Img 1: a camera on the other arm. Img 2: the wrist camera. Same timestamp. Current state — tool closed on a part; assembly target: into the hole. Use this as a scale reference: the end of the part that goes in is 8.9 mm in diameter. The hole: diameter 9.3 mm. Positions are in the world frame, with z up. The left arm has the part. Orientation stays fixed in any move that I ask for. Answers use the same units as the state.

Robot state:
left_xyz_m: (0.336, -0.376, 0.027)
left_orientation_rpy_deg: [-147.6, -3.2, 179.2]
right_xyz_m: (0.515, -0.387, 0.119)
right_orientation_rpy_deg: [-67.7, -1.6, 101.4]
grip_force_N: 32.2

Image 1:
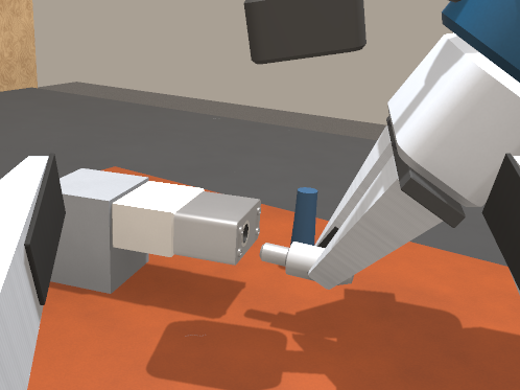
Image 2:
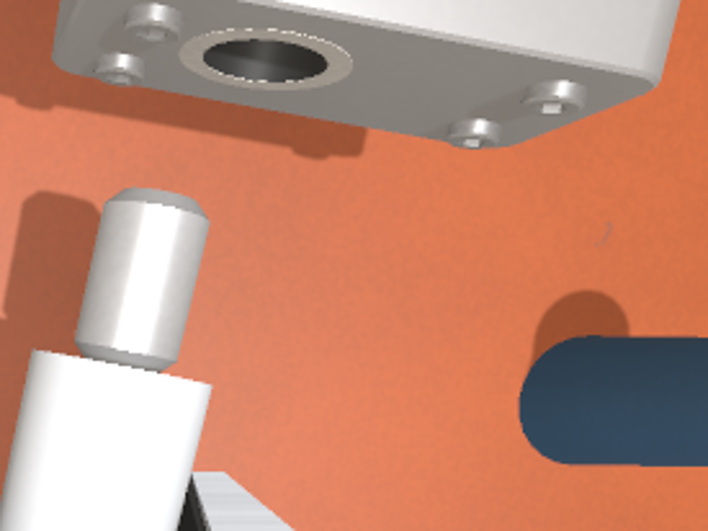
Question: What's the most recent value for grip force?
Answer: 32.2 N
